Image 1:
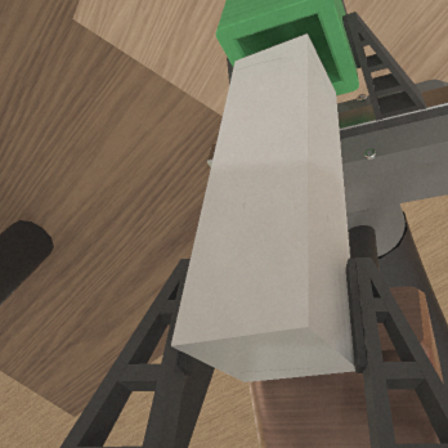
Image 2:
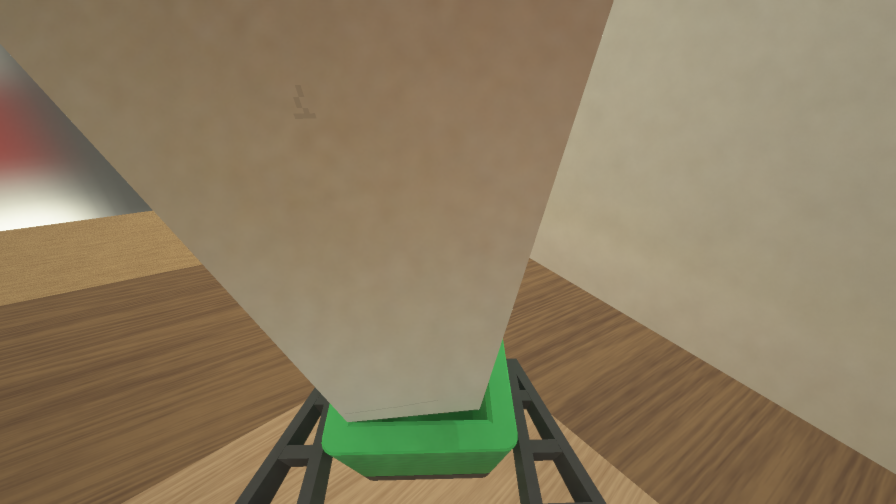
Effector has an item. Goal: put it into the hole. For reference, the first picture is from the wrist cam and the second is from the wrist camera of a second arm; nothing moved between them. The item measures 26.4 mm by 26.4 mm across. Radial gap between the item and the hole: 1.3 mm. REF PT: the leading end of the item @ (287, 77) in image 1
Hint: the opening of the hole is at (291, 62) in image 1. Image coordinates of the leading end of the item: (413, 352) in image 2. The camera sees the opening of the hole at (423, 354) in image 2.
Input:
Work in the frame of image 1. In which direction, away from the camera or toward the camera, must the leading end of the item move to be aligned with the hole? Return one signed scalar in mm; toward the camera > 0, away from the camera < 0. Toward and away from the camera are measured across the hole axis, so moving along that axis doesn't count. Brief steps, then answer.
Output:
Image 1: tip at (287, 77), hole at (291, 62)
Image 2: tip at (413, 352), hole at (423, 354)
Let g be the gap along the axis, d the offset away from image 1's camera, and s the offset to the right in image 1
s ≈ -1.1 mm
In image 1 it looks 5.2 mm out along the axis: 0.58 g + 0.82 d + 0.01 s = 5.2
In image 2 it looks 0.8 mm out along the axis: 0.4 g - 0.79 d - 0.47 s = 0.8
Solving: g = 5.5 mm, d = 2.4 mm
=> +2.4
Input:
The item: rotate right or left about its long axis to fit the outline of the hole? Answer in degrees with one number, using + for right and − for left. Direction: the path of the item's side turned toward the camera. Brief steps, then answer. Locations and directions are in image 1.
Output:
Across its tip, its midline runs from (253, 89) to (322, 65)
Matched to the hole, that would run from (252, 87) to (323, 67)
So it's rolled about 4° left
=> +4
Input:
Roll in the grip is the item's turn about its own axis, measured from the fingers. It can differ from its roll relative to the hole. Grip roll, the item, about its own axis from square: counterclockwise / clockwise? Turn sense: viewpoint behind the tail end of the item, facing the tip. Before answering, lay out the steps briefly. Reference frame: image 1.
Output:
Across its tip, its midline runs from (253, 89) to (322, 65)
Square in the fingers, that would run from (249, 77) to (325, 78)
So it's rolled about 24° counterclockwise
=> counterclockwise
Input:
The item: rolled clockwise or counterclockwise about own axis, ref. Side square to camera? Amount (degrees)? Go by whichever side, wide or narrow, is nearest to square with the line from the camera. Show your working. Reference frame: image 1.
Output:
Across its tip, its midline runs from (253, 89) to (322, 65)
Square to the camera, that would run from (249, 75) to (324, 79)
So it's rolled about 28° counterclockwise
=> counterclockwise, 28°
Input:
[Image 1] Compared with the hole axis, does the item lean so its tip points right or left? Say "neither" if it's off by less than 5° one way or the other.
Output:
neither
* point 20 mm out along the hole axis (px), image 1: (289, 99)
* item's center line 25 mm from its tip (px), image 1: (284, 128)
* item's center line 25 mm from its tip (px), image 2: (403, 289)
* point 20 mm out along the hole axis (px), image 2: (418, 312)
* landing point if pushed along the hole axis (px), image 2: (415, 362)
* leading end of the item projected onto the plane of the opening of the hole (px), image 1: (287, 67)
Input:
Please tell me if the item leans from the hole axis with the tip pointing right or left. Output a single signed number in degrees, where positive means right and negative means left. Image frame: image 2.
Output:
0
